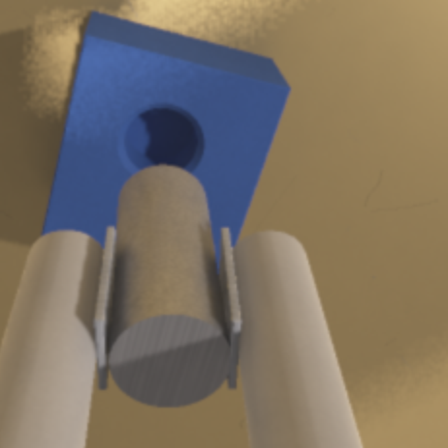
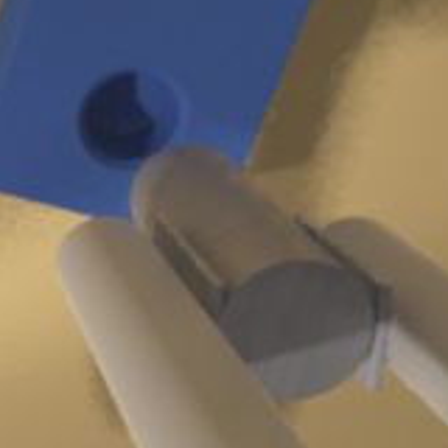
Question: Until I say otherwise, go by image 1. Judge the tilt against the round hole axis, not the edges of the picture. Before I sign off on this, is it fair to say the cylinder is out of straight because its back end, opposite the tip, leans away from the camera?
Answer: Yes
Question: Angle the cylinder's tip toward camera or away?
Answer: away
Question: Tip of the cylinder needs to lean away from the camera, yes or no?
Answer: Yes
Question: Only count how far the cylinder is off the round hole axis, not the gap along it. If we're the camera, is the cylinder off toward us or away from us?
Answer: toward us
